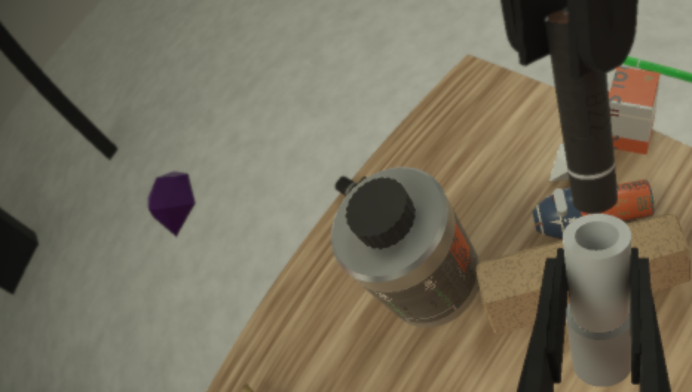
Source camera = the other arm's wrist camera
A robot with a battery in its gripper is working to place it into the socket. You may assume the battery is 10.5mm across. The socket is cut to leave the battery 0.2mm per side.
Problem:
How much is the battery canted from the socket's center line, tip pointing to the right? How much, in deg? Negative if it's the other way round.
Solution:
4
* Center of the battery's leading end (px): (595, 200)
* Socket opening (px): (596, 235)
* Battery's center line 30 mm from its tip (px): (580, 81)
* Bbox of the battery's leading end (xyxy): [573, 188, 617, 214]
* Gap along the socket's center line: 0.0106 m
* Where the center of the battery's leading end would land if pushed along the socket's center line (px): (596, 235)
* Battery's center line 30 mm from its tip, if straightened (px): (591, 80)
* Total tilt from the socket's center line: 4°
